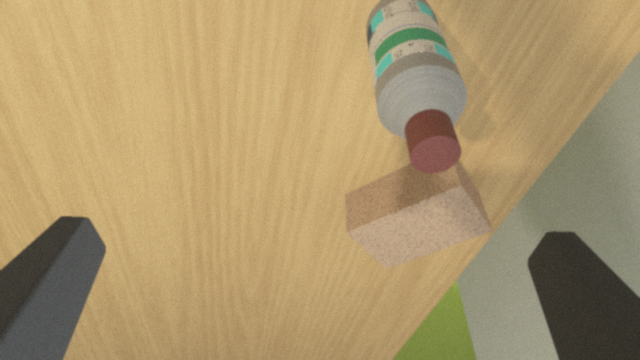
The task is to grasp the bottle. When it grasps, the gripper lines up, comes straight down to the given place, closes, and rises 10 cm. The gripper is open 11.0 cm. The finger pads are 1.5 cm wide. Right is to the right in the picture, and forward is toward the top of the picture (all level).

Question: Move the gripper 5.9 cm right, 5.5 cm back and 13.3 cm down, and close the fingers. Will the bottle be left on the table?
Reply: No

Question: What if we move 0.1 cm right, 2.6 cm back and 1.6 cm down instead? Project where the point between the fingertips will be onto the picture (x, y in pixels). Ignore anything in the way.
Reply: (323, 248)

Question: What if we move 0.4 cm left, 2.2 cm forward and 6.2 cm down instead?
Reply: (309, 40)

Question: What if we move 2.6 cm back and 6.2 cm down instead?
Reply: (321, 153)

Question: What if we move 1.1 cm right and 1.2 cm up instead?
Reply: (363, 282)

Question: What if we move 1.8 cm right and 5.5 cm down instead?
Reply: (372, 111)

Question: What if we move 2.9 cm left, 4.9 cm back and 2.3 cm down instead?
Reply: (241, 267)
